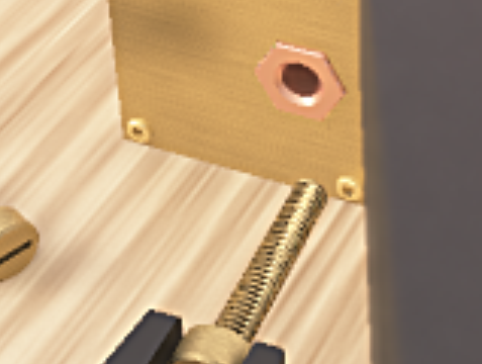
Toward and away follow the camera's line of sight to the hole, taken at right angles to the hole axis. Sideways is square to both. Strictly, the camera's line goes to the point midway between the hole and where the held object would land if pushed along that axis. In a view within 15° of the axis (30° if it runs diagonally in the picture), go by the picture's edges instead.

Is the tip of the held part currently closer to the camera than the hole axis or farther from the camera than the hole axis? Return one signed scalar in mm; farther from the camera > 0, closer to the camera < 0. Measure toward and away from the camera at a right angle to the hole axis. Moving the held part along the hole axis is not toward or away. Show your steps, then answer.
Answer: Tip at (311, 192), hole at (298, 83)
Gap along the axis ≈ 25.4 mm
Pushed straight in, it lands at (353, 117)
Its miss has a component of 0.7 px farther from the camera
Scale that way ≈ 3.21 px/mm
Offset = 0.7 / 3.21 = 0.2 mm
Answer: 0.2
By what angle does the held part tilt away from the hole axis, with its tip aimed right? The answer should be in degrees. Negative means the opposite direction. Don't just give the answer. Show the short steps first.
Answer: Tip at (311, 192)
30 mm back along its center line: (254, 295)
If it were straight, that would be at (254, 295)
The difference has a component of 0.0 px left
At about 5.26 px/mm, that's 0.0 / 5.26 = 0.0 mm
Its back end leans asin(0.0 / 30) = 0° that way
Answer: 0
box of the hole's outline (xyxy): [279, 66, 318, 100]
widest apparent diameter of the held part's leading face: 37 px
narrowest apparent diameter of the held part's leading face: 25 px
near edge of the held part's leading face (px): (318, 181)
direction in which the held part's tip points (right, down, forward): [0.36, -0.56, 0.75]
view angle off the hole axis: 44°
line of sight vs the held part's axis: 48°
